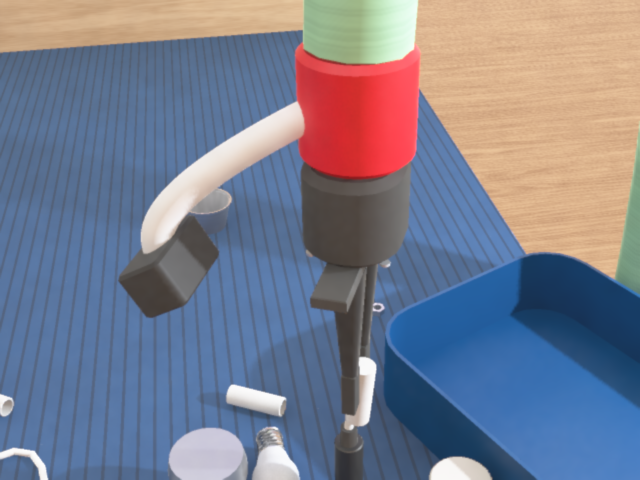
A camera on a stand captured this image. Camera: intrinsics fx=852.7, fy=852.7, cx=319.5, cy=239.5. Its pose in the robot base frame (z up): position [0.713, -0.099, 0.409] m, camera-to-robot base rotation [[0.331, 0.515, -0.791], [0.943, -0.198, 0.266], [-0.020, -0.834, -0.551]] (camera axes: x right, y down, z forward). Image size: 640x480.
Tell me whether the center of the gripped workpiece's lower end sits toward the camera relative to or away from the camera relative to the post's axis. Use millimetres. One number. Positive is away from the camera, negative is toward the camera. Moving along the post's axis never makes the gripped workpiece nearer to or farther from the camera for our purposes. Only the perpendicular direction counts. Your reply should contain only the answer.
-1.2

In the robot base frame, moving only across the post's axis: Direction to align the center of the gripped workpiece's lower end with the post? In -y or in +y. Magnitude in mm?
-y, 3.8 mm

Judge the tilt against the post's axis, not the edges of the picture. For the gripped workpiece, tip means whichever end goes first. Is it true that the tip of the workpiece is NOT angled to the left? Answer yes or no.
no

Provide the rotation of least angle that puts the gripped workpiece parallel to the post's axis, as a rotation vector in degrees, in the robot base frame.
[4, -4, 0]

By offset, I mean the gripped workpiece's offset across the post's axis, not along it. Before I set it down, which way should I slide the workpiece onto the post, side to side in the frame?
Left

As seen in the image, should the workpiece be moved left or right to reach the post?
Left

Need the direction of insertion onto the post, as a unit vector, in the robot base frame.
[0.00, 0.00, -1.00]

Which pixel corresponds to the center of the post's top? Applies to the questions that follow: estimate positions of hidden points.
(348, 416)

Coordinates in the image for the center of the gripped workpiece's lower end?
(357, 417)

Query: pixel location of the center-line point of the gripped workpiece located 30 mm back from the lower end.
(362, 377)

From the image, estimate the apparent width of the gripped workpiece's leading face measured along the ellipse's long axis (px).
24 px

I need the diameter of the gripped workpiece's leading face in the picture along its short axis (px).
18 px

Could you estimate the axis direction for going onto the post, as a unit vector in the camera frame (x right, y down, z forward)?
[0.02, 0.83, 0.55]

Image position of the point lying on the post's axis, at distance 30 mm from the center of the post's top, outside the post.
(348, 375)

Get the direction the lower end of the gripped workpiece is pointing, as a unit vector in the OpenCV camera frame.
[-0.06, 0.81, 0.58]

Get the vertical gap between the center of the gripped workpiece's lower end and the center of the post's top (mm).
0.7 mm

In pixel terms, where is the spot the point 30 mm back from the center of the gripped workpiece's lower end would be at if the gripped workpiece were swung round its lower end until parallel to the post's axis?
(357, 376)

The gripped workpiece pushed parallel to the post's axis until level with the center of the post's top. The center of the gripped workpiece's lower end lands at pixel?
(357, 418)
